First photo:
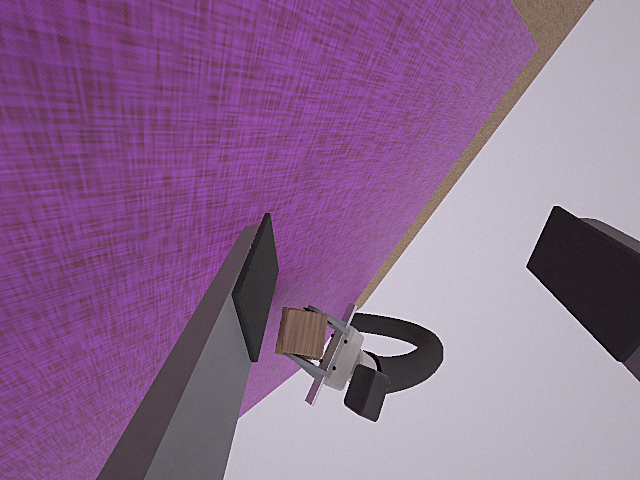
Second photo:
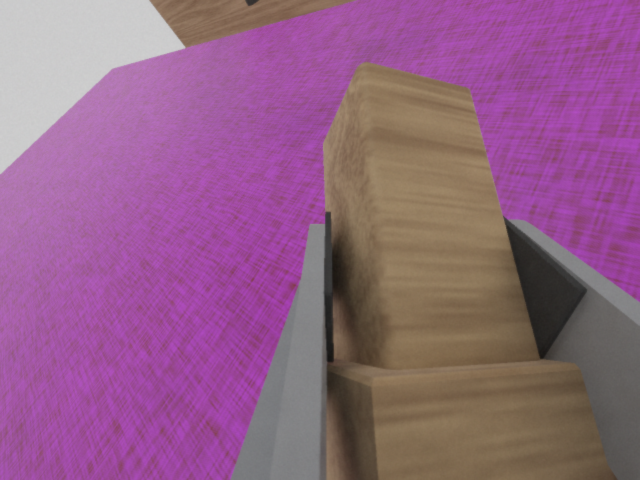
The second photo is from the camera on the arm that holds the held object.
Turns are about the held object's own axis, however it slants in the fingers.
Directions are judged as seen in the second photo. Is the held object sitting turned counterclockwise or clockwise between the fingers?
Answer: Clockwise
